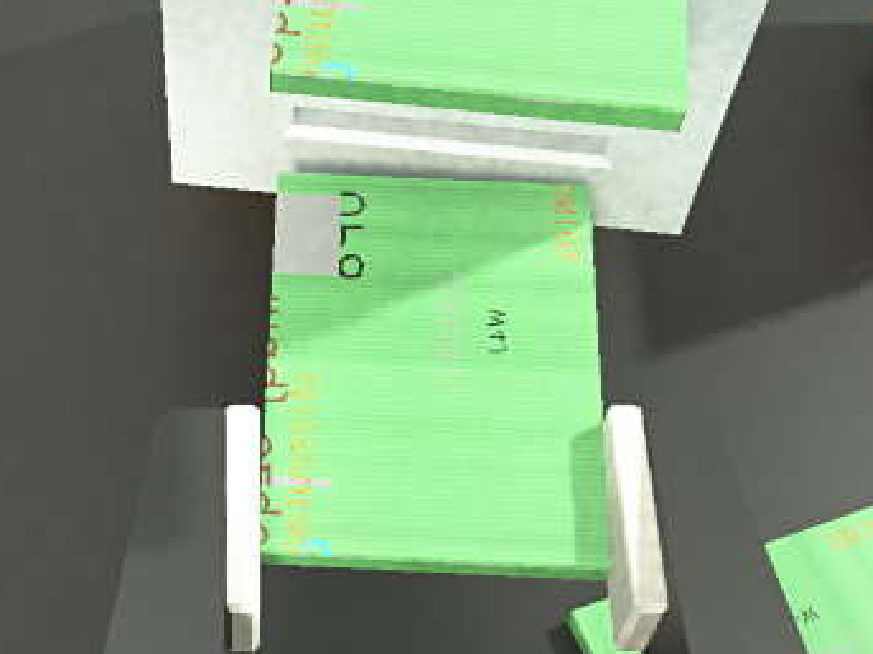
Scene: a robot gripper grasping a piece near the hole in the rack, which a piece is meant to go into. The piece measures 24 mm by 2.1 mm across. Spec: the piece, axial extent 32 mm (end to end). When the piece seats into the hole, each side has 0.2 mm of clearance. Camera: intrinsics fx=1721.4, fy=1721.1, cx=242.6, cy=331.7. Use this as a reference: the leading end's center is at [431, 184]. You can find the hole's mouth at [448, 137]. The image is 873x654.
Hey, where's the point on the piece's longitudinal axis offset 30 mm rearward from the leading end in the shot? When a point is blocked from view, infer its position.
[432, 540]

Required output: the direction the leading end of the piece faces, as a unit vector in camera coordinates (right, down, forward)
[0.05, -0.86, 0.50]

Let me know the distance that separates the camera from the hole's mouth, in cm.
13.5 cm

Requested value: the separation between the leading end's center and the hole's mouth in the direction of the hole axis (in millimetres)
3 mm

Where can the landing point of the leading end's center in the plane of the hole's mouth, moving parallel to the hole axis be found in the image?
[434, 158]

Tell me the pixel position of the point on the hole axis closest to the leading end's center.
[446, 164]

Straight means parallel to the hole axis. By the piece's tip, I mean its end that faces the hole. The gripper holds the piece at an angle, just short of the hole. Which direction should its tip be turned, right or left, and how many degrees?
Right, 4 degrees

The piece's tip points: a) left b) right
a

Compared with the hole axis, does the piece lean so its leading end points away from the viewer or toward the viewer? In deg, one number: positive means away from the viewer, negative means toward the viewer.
-2

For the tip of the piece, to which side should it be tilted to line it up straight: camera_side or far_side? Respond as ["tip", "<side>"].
["tip", "far_side"]

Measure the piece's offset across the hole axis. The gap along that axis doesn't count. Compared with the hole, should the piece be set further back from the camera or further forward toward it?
Further forward

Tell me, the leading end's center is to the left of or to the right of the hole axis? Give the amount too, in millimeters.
Left, 1 mm

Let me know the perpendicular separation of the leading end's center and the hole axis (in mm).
3 mm
